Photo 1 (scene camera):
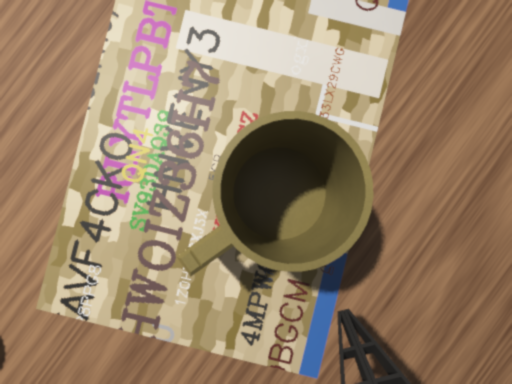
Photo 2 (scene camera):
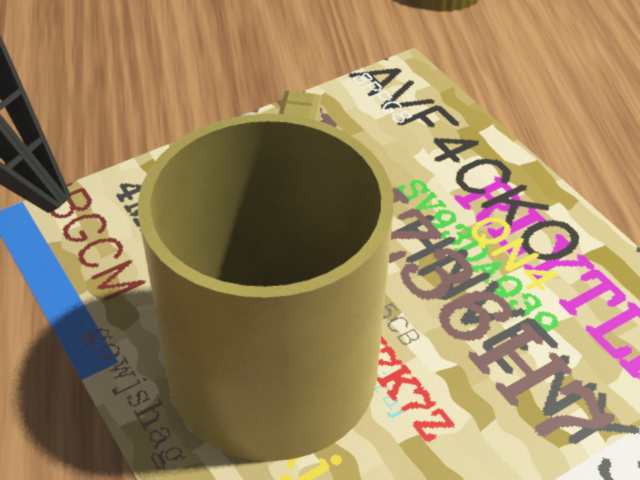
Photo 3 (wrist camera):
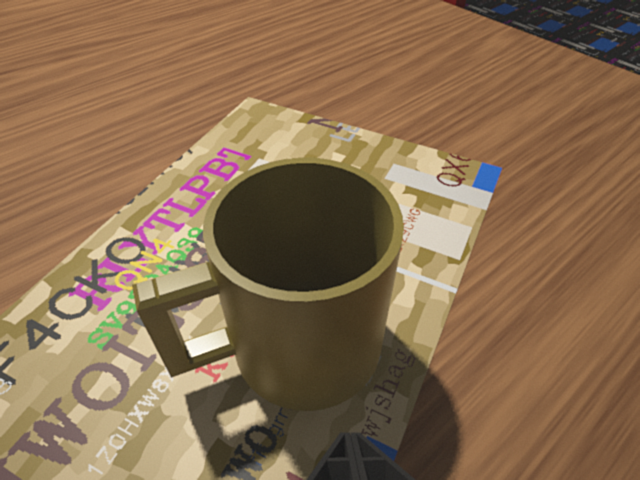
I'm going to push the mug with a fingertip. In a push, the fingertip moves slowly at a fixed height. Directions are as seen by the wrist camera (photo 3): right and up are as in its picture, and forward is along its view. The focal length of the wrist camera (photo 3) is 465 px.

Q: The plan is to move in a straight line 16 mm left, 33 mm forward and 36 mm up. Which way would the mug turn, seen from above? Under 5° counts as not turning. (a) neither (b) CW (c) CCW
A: a
